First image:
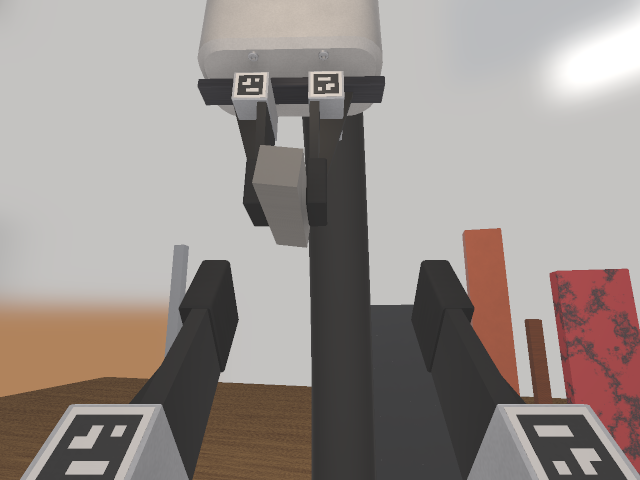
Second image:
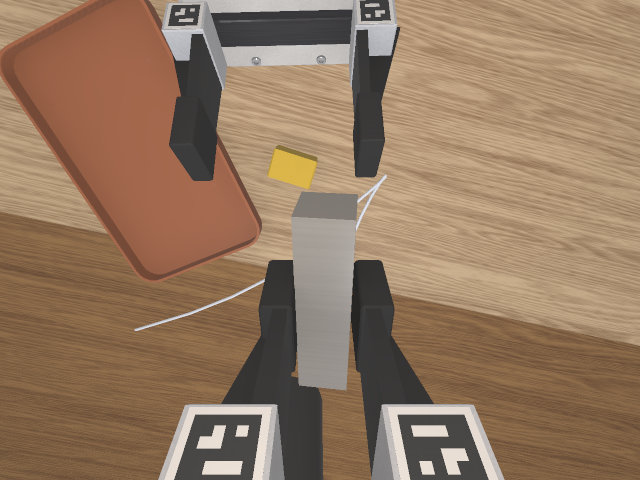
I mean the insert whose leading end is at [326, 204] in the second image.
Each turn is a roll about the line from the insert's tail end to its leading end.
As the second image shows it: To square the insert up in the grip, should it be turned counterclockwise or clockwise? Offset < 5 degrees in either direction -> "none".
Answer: Counterclockwise

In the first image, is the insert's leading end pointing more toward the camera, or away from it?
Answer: Toward

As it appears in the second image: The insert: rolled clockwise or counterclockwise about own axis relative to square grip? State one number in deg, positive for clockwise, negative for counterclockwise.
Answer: 7
